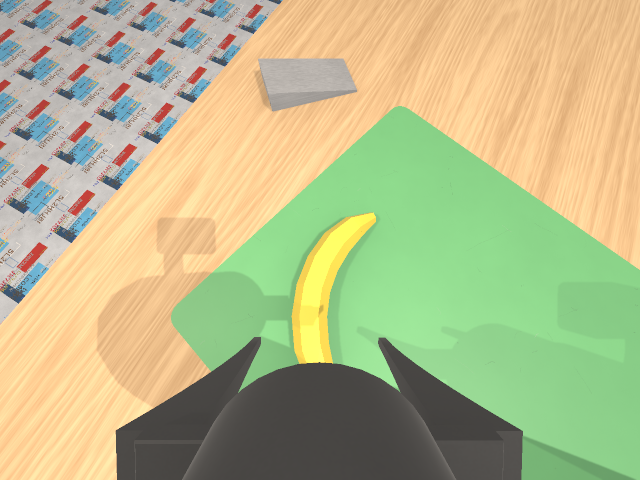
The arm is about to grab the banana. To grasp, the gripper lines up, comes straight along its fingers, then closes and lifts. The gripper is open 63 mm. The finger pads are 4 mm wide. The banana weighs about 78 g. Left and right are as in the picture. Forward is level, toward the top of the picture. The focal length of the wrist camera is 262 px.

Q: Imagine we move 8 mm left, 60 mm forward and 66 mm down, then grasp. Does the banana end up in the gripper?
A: No

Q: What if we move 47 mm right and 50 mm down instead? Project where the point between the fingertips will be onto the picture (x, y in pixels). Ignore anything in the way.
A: [385, 336]

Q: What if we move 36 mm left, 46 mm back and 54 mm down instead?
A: [267, 408]

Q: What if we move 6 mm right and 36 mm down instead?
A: [328, 337]

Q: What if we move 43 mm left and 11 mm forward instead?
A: [240, 319]

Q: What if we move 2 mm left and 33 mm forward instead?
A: [315, 279]

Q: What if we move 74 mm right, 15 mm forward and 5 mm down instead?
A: [447, 312]

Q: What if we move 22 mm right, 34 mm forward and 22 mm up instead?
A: [364, 269]

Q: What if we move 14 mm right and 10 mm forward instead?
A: [344, 321]
